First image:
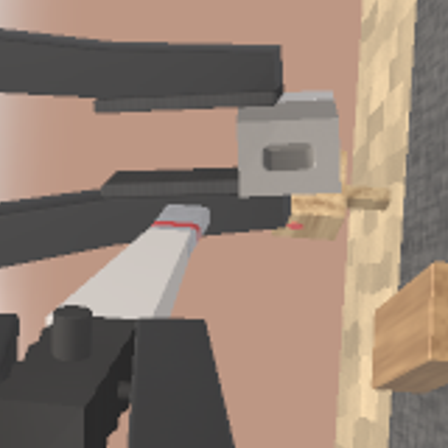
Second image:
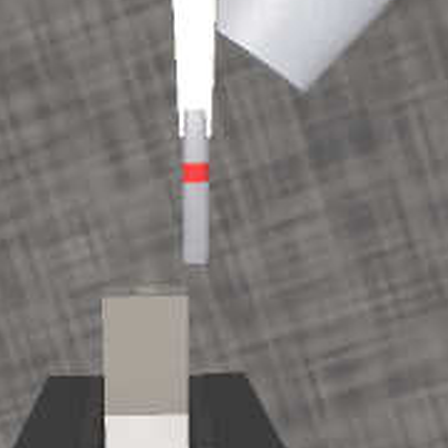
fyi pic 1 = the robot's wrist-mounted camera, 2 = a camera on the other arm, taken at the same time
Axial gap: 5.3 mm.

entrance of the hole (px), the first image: [288, 157]
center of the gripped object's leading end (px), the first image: [187, 214]
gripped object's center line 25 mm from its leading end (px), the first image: [154, 264]
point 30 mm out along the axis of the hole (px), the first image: [292, 208]
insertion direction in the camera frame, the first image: [0.07, -0.24, 0.97]
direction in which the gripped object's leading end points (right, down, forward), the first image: [0.18, -0.24, 0.95]
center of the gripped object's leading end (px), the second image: [196, 258]
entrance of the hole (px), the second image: [145, 290]
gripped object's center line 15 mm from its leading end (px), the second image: [196, 131]
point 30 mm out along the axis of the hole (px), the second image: [142, 59]
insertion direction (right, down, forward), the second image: [0.01, 0.98, 0.20]
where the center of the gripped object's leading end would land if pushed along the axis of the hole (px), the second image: [196, 302]
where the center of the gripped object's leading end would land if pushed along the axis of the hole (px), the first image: [189, 205]
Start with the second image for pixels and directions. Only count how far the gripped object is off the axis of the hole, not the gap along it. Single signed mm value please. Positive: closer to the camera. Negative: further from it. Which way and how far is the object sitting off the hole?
14.7
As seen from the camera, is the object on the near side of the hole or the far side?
near
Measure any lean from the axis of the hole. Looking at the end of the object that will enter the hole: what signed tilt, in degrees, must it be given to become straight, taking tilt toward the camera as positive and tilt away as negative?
7°
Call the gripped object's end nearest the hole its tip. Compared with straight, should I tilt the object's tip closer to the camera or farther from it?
Closer to the camera.
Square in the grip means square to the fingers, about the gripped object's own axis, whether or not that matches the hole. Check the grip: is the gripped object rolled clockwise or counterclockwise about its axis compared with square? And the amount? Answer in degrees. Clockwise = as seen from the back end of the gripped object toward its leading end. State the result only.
0°
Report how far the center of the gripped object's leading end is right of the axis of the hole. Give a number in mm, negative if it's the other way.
+6.5
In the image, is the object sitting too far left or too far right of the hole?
Right
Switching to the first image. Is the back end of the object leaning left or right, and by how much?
Left, 7°
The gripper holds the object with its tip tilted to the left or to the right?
The tip is tilted to the right.
